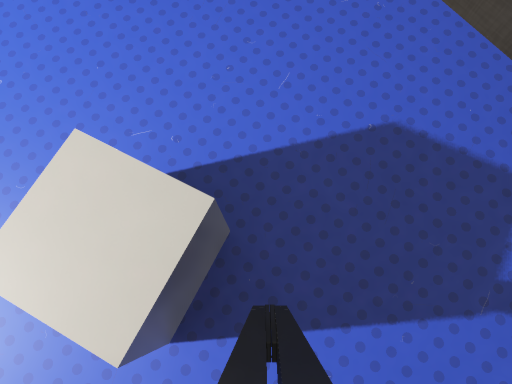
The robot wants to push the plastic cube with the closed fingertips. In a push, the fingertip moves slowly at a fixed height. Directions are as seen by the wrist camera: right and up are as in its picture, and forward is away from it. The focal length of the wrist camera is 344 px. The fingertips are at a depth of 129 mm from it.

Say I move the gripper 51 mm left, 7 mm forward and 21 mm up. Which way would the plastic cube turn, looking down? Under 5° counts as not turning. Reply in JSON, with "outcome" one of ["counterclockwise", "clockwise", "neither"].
{"outcome": "neither"}

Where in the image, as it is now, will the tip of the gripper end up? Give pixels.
(141, 253)

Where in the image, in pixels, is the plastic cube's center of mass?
(127, 248)

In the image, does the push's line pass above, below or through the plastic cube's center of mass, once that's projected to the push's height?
Through it

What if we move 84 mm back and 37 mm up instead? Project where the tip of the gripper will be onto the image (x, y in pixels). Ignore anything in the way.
(295, 254)

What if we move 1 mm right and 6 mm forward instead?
(272, 307)

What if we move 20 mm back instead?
(272, 334)

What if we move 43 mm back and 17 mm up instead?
(276, 306)

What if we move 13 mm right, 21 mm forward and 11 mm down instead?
(297, 321)
